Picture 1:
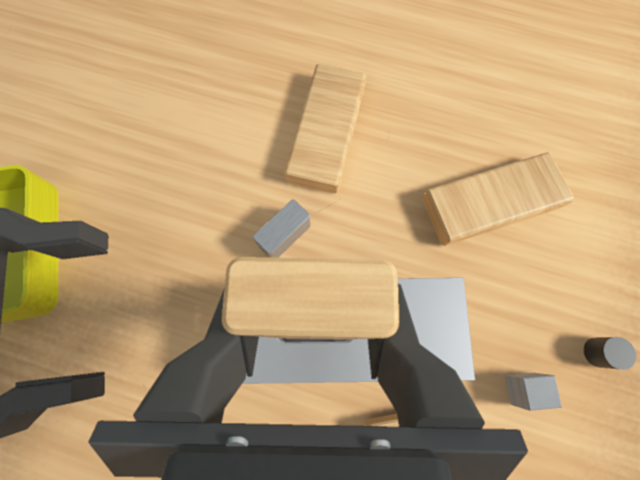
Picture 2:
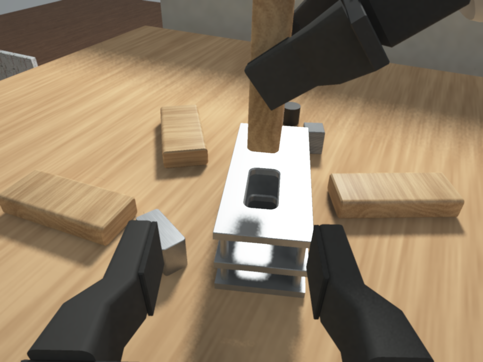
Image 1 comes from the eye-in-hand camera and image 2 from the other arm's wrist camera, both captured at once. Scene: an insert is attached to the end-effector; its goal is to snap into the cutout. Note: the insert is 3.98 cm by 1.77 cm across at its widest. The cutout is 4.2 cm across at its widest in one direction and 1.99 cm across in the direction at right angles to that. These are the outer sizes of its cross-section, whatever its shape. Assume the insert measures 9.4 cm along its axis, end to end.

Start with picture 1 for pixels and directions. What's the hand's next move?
It's lined up and straight, so push it straight in.
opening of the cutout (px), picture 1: (315, 323)
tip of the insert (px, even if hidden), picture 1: (314, 318)
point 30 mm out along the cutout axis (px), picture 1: (314, 320)
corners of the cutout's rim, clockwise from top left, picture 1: (277, 305), (352, 304), (353, 341), (276, 342)
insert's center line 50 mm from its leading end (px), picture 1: (313, 310)
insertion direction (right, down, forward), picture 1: [0.00, 0.26, 0.97]
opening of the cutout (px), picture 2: (262, 186)
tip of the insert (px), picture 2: (265, 136)
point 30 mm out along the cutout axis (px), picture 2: (265, 146)
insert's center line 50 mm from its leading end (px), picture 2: (271, 49)
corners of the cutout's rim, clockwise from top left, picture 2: (250, 167), (279, 169), (277, 209), (243, 206)
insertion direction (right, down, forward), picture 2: [-0.02, 0.81, 0.59]
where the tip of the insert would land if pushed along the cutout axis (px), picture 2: (262, 186)
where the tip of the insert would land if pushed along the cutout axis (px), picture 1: (315, 323)
